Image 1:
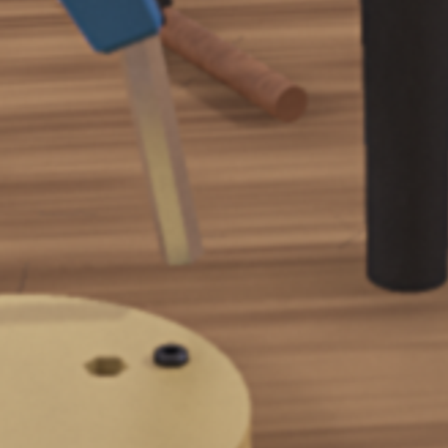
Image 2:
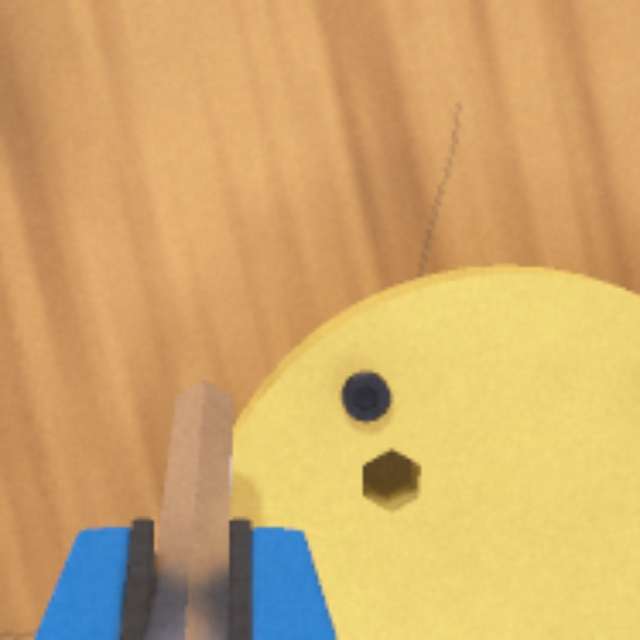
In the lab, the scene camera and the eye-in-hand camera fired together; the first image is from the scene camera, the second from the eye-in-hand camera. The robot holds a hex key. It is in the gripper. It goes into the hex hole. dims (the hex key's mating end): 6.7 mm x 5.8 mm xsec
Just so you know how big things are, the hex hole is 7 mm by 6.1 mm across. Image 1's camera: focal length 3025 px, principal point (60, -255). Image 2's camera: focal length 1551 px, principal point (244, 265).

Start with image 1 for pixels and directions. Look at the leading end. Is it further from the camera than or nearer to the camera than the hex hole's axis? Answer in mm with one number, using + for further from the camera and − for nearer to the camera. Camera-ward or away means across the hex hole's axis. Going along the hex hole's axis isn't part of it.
18.2
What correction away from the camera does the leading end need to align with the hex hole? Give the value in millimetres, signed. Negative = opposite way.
-18.2
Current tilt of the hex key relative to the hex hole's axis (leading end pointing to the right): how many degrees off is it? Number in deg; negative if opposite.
9.8
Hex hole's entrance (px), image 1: (105, 366)
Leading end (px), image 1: (183, 258)
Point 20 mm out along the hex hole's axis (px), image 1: (102, 242)
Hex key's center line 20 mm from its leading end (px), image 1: (158, 138)
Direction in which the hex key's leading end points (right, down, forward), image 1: [0.20, 0.94, 0.27]
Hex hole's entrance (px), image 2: (391, 480)
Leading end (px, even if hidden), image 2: (204, 410)
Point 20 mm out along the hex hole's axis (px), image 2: (408, 527)
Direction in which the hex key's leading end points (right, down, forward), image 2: [0.00, -0.25, 0.97]
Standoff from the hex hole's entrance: 8.3 mm
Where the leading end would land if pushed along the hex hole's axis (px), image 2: (208, 396)
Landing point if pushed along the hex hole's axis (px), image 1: (184, 307)
